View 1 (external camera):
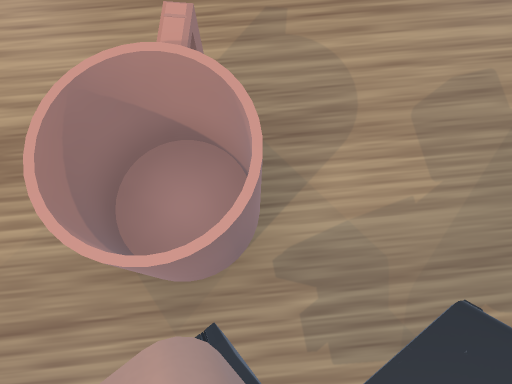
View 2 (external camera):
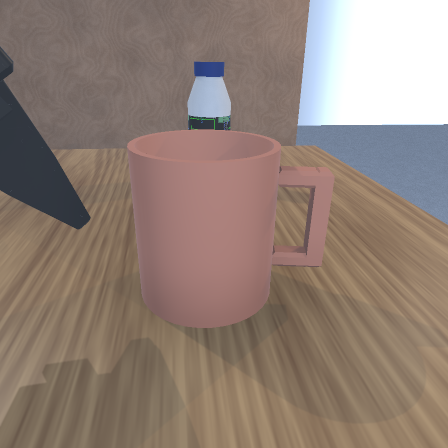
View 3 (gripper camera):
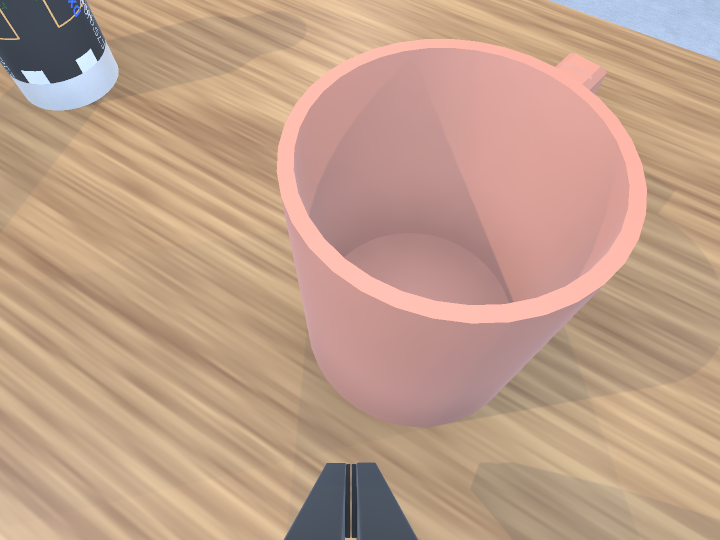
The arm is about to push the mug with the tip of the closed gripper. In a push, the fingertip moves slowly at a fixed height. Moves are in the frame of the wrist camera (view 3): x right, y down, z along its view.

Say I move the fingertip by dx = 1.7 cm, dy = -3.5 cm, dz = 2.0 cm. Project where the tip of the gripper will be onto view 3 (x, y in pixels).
[417, 310]

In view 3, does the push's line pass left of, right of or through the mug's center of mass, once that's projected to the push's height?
Through it

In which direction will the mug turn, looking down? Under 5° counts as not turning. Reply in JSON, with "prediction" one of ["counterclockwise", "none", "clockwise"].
{"prediction": "none"}

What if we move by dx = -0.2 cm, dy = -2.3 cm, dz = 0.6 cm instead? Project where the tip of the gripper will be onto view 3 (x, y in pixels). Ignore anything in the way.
[343, 367]

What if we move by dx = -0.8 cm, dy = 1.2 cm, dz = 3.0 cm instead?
[324, 474]

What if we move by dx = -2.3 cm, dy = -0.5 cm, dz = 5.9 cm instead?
[286, 389]

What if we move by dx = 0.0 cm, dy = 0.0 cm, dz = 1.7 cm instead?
[351, 450]

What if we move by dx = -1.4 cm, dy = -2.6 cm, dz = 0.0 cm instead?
[287, 359]
